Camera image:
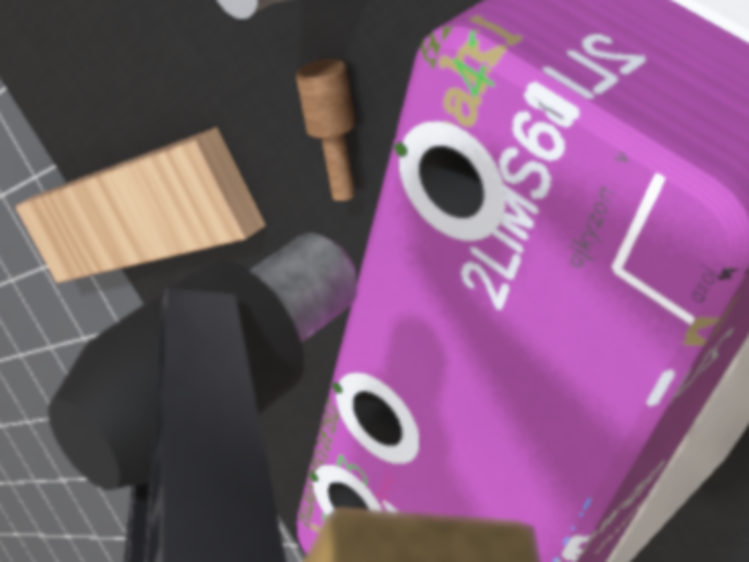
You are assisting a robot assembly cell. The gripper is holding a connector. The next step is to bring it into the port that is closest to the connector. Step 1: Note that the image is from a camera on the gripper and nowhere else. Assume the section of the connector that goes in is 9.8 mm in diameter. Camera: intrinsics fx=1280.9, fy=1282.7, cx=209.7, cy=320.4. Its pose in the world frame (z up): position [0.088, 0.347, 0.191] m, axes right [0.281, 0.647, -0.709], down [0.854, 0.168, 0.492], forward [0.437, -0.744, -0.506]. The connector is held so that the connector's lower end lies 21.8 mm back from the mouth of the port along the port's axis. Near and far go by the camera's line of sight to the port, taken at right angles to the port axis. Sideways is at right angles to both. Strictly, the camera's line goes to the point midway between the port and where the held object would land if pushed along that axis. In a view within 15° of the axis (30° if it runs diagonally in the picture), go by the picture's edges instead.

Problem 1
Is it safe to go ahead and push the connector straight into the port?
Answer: Yes. It's lined up and straight, so slide it straight in.
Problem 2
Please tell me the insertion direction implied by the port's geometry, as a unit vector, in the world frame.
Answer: [0.00, 0.00, -1.00]
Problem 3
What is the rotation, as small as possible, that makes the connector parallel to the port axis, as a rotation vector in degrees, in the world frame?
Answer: [0, 0, 0]
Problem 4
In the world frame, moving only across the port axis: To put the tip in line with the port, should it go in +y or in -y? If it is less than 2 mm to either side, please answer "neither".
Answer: neither
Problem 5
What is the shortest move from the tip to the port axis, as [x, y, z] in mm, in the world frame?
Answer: [0.1, 0.1, 0.0]
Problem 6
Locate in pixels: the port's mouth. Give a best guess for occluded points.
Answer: [450, 182]
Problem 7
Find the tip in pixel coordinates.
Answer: [332, 265]
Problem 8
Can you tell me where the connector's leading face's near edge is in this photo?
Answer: [347, 254]
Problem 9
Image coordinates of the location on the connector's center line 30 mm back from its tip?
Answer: [138, 404]
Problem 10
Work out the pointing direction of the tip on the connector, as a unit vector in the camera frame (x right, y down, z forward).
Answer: [0.71, -0.49, 0.51]
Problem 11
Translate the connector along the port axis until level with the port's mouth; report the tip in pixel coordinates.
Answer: [450, 181]
